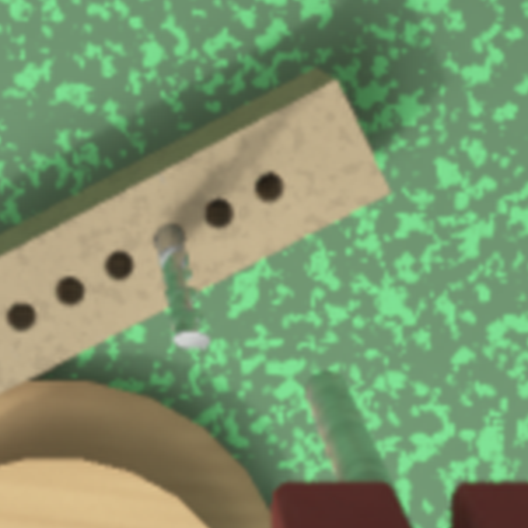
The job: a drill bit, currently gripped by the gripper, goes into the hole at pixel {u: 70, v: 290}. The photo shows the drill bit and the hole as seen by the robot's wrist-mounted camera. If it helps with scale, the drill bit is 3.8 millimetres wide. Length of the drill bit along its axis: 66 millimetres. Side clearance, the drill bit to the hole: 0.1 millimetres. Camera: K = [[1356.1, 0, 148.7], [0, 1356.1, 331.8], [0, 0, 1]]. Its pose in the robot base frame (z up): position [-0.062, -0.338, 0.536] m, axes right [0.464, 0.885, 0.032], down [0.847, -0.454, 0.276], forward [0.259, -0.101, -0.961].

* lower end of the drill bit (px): [325, 388]
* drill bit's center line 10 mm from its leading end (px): [343, 431]
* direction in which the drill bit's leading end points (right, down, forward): [-0.02, -0.31, 0.95]
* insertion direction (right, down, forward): [-0.03, -0.28, 0.96]

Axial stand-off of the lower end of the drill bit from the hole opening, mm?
Unclear from nearly end-on: probably 59 to 79 mm. A look from the side would help.
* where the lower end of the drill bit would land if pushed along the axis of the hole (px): [248, 233]
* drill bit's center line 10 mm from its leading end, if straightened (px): [344, 427]

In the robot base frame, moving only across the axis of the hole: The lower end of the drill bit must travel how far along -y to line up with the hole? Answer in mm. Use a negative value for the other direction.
25.5

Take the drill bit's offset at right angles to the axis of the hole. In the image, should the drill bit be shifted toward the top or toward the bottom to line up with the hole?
Toward the bottom

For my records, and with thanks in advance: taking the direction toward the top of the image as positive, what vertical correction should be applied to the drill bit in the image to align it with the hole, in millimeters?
-7.9 mm

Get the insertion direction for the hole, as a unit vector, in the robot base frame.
[0.00, 0.00, -1.00]

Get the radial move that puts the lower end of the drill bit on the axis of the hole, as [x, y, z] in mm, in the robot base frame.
[-4.4, -25.5, 0.0]

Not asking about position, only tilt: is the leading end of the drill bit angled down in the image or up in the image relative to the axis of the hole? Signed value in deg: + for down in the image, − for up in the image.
-2

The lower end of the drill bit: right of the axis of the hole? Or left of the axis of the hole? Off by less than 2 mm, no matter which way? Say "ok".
right
